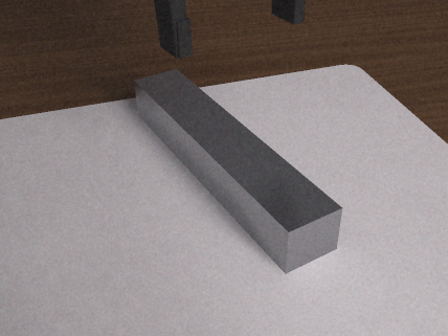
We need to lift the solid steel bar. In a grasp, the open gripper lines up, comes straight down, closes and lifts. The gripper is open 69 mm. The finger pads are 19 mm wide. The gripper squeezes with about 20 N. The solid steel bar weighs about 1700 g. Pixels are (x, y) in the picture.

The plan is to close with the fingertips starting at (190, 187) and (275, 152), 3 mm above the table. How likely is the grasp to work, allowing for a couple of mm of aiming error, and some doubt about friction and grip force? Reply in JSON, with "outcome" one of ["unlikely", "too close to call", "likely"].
{"outcome": "too close to call"}
